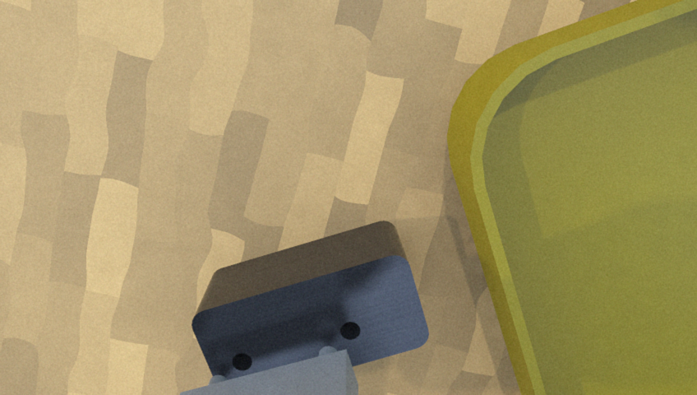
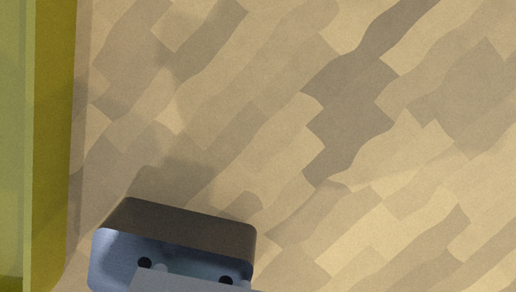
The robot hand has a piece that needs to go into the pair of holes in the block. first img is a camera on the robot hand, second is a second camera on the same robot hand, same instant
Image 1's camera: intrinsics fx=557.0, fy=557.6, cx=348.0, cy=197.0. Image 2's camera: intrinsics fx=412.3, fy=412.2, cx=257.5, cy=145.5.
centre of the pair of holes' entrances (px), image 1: (295, 346)
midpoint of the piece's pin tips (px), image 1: (273, 367)
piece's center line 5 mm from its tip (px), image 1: (270, 381)
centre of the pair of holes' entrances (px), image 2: (185, 272)
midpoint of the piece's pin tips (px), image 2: (202, 276)
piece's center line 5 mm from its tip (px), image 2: (200, 286)
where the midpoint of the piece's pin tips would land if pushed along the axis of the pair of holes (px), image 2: (204, 271)
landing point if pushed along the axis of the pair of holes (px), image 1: (274, 360)
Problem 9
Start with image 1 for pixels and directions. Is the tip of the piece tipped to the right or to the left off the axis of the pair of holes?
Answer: right
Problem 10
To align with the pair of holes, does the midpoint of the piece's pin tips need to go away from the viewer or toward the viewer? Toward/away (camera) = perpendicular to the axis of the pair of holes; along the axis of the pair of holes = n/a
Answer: toward
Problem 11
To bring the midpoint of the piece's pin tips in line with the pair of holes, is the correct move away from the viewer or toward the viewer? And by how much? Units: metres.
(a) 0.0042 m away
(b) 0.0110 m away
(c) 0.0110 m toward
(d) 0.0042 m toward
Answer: d
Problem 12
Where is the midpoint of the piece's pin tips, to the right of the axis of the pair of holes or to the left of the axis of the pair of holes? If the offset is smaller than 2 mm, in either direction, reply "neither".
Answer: left
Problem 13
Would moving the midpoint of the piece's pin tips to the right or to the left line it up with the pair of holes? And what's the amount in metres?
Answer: 0.0045 m right
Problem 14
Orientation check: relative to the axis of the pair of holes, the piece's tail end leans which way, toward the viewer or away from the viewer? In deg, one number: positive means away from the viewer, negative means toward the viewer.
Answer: 1
